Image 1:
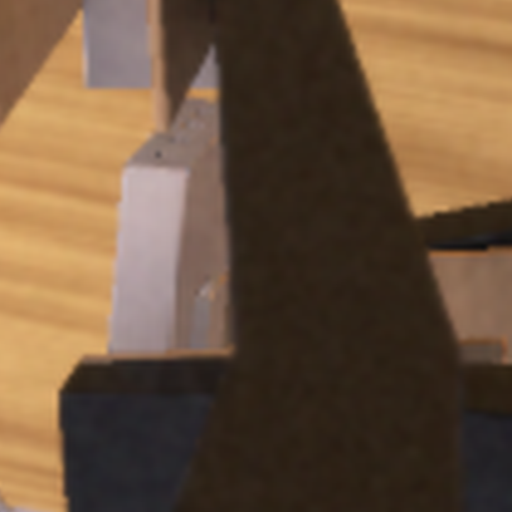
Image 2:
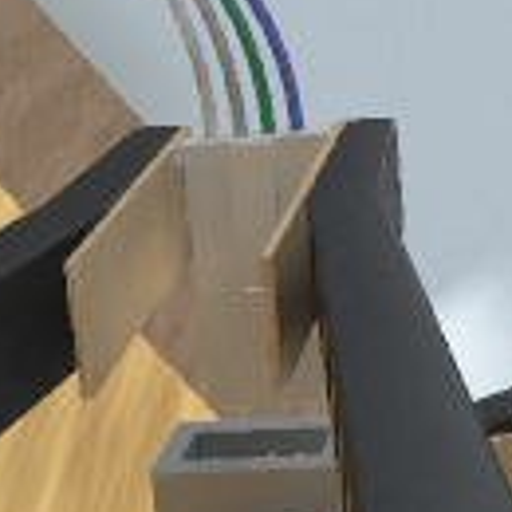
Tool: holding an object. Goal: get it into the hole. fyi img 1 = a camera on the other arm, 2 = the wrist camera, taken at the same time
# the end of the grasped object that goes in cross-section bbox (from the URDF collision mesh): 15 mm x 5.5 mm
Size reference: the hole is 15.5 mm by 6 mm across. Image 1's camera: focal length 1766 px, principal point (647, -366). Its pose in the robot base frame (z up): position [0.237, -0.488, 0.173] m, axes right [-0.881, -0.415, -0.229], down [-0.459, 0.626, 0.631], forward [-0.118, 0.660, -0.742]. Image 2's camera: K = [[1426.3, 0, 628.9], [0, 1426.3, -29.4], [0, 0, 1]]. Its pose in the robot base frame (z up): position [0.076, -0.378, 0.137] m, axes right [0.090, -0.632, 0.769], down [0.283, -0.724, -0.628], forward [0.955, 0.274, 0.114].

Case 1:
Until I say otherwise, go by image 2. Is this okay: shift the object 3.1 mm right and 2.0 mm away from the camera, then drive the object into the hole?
Not yet. That move goes the wrong way. Tilt the object's tail end 7.2° towards the camera, pivoting on its tip. Roll it 5.3° clockwise, as seen from its tail end. Shift the object 3.1 mm left and 2.0 mm away from the camera. Then slide it straight in.
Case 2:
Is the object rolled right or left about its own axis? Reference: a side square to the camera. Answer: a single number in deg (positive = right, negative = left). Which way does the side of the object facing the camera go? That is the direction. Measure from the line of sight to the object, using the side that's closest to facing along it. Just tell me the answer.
-10.3
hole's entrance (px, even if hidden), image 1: (183, 48)
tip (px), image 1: (186, 132)
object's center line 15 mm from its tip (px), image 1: (171, 296)
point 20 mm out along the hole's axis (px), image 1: (188, 270)
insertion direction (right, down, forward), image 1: [0.00, -1.00, -0.09]
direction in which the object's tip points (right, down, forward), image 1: [0.12, -0.98, -0.12]
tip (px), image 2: (281, 395)
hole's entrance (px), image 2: (257, 443)
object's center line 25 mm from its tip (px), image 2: (259, 171)
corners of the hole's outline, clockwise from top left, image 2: (195, 432), (332, 426), (321, 454), (179, 460)
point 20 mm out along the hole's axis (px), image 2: (240, 274)
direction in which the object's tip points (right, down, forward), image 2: [0.08, 0.99, 0.08]
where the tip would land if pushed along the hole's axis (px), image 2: (286, 447)
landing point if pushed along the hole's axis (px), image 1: (185, 62)
